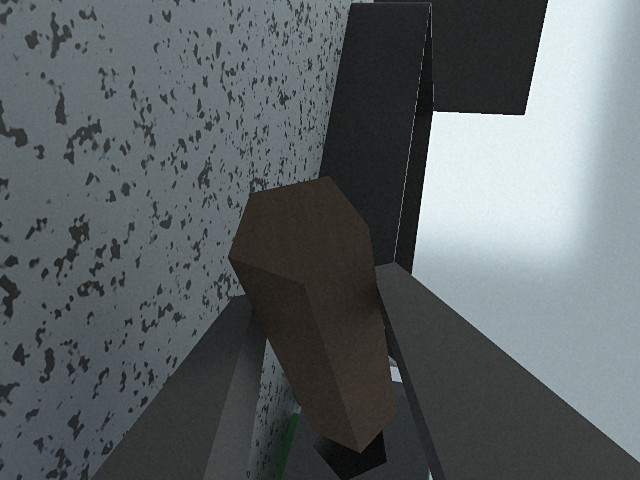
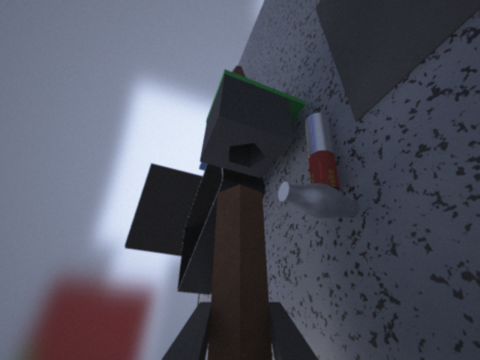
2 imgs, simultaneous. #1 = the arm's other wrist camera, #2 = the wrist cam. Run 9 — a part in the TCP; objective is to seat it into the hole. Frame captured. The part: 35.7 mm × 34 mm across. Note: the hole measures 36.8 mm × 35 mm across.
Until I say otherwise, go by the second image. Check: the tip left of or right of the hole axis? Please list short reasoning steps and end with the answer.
Tip at (239, 196), hole at (245, 155)
Gap along the axis ≈ 45.5 mm
Pushed straight in, it lands at (242, 153)
Its miss has a component of 3.7 px left
Scale that way ≈ 1.07 px/mm
Offset = 3.7 / 1.07 = 3.5 mm
=> left

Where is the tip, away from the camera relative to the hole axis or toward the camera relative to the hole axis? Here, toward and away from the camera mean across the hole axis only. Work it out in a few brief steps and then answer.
The second image: tip at (239, 196), hole at (245, 155)
The first image: tip at (352, 408), hole at (351, 441)
Let g be the gap along the axis, d the offset away from the second image's camera, and s the offset to the right in the second image
s ≈ -3.4 mm
In the second image it looks 33.4 mm out along the axis: 0.78 g + 0.63 d + 0.01 s = 33.4
In the first image it looks 12.6 mm out along the axis: 0.34 g + 0.94 d + 0.06 s = 12.6
Solving: g = 45.0 mm, d = -2.7 mm
=> toward

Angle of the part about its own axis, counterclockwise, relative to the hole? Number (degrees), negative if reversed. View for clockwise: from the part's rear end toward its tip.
22

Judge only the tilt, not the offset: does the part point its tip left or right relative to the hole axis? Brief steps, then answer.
Tip at (239, 196)
50 mm back along its center line: (239, 258)
If it were straight, that would be at (236, 258)
The difference has a component of 3.3 px right
At about 1.43 px/mm, that's 3.3 / 1.43 = 2.3 mm
Its rear end leans asin(2.3 / 50) = 3° that way, so its tip points left
=> left

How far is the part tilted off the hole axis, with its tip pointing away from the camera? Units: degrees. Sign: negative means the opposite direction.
0
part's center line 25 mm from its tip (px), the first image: (344, 382)
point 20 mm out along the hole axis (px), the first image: (348, 426)
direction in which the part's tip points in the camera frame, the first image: [0.17, 0.64, 0.75]
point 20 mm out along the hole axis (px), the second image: (245, 173)
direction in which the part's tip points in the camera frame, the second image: [0.00, -0.84, 0.55]
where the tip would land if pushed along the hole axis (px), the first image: (359, 446)
